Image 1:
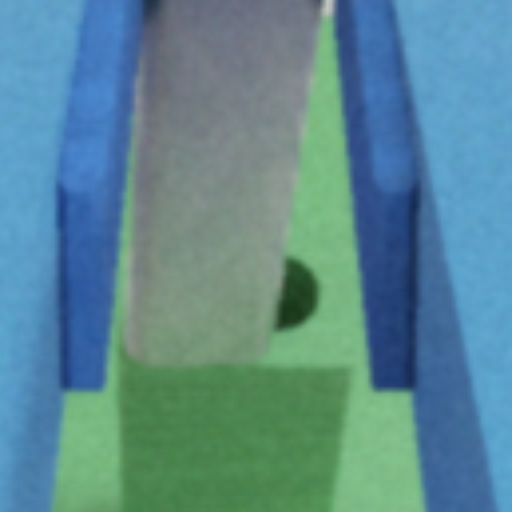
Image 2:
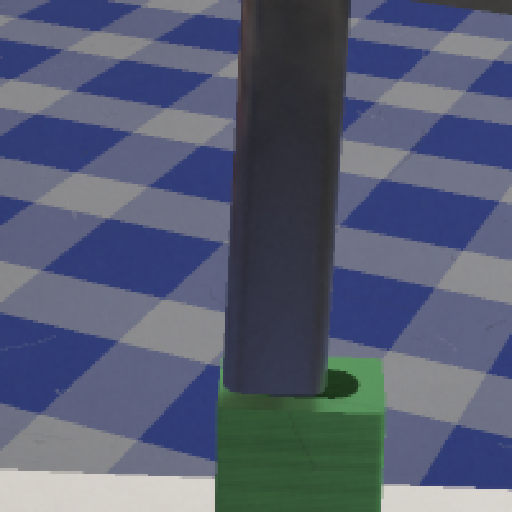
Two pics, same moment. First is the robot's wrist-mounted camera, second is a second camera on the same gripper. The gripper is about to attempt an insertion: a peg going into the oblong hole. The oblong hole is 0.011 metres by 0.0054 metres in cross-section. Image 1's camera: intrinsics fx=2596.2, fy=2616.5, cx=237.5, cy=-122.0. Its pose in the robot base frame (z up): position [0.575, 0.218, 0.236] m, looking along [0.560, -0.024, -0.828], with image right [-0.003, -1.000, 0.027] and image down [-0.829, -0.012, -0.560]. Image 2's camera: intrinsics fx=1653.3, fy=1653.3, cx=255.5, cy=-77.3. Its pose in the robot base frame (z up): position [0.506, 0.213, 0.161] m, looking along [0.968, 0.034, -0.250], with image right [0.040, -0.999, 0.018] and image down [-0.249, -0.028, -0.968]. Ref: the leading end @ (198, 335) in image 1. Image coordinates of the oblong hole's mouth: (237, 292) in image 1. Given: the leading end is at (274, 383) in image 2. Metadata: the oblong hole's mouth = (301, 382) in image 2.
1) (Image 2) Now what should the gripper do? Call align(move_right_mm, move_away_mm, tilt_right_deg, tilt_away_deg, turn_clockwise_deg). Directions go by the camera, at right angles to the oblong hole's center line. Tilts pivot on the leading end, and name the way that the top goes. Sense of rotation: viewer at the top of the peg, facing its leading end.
align(2.6, 4.0, -2, -2, 3)
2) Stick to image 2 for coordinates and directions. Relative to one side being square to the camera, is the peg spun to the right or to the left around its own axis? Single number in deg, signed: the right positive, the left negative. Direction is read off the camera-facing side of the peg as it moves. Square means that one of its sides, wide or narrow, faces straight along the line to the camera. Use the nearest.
+3
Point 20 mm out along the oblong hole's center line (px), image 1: (246, 147)
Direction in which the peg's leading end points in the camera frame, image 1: [-0.06, 0.58, 0.81]
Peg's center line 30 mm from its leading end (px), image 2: (291, 76)
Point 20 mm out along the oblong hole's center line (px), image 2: (307, 188)
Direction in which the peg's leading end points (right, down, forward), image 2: [-0.05, 0.97, 0.22]
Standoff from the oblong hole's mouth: 2.1 mm
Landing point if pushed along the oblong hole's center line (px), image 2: (273, 403)
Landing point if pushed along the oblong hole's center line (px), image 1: (197, 348)
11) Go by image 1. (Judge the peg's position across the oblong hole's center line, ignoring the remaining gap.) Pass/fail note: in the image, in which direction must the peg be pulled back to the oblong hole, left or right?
Right
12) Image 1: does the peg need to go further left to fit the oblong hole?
no
